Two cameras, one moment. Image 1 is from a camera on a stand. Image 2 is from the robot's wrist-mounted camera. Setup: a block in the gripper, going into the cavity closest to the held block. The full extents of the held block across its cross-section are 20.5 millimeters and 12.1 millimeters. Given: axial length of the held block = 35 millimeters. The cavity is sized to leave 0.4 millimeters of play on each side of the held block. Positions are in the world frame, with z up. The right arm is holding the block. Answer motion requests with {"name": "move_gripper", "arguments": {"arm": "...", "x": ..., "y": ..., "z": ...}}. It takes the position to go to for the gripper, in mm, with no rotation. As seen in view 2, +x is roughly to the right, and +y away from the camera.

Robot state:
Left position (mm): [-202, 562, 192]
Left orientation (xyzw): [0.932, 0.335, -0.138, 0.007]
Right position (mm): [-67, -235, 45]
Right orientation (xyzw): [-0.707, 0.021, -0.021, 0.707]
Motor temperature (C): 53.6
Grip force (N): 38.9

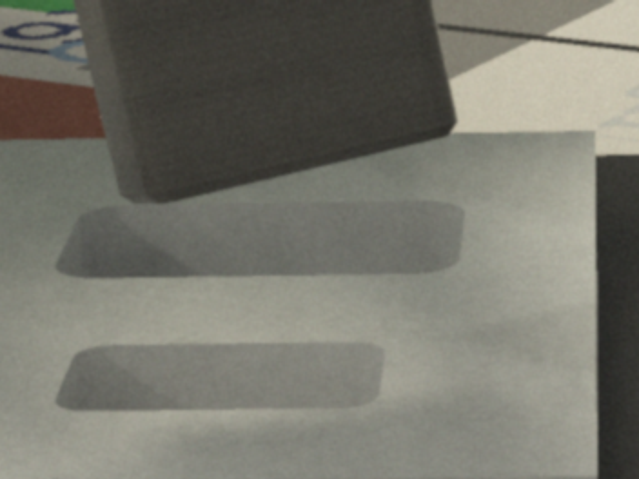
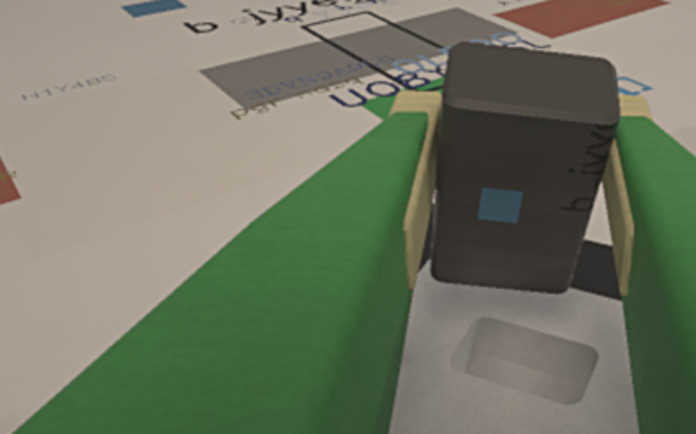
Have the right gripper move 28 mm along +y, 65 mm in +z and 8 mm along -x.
{"name": "move_gripper", "arguments": {"arm": "right", "x": -75, "y": -207, "z": 110}}
